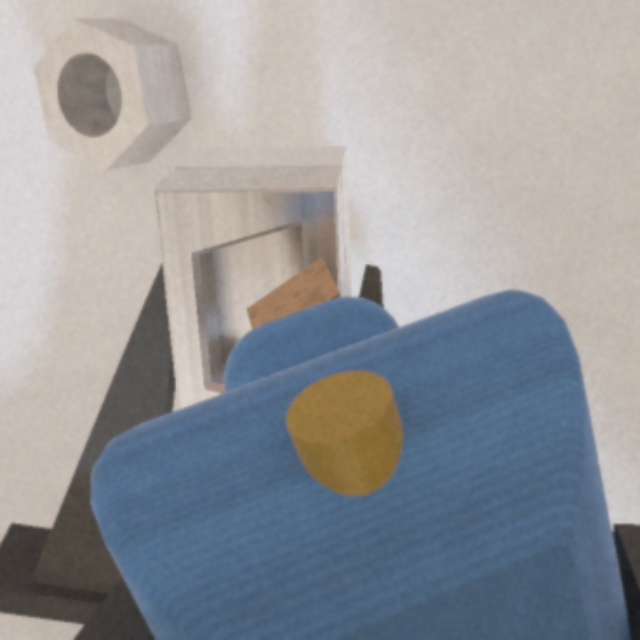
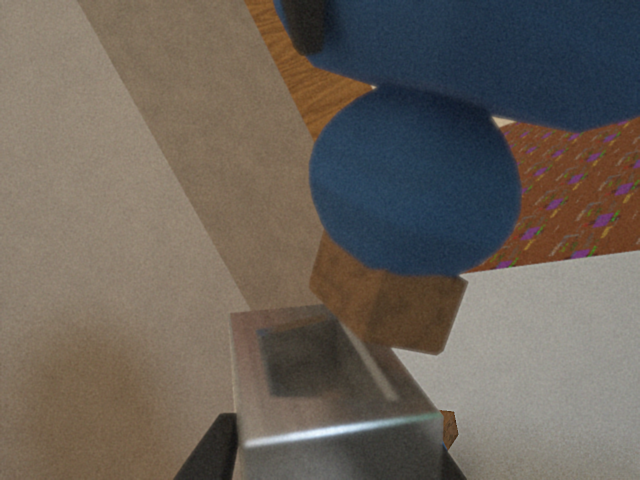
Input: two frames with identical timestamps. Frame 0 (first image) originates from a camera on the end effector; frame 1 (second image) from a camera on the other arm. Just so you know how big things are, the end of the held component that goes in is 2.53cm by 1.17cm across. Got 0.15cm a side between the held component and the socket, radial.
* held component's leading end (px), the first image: (305, 345)
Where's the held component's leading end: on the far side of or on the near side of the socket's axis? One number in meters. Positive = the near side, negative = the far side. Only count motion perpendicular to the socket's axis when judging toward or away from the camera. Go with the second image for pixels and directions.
-0.0013
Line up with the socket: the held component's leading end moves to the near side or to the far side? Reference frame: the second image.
near side
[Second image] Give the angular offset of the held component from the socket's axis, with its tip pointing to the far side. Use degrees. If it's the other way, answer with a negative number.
-1
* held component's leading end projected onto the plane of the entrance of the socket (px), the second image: (363, 349)
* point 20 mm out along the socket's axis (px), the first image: (230, 393)
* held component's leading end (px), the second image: (363, 315)
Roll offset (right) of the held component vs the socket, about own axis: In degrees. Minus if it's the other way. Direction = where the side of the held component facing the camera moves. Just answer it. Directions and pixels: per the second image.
14
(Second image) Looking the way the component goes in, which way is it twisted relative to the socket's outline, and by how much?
Counterclockwise, 14°
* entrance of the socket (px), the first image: (255, 322)
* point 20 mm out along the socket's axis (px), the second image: (311, 230)
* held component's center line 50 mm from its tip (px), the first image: (408, 614)
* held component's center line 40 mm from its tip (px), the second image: (445, 57)
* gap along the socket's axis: 0.0059 m
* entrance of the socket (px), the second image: (314, 353)
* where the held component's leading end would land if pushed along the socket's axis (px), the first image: (309, 326)
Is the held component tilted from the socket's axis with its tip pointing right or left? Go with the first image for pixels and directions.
left
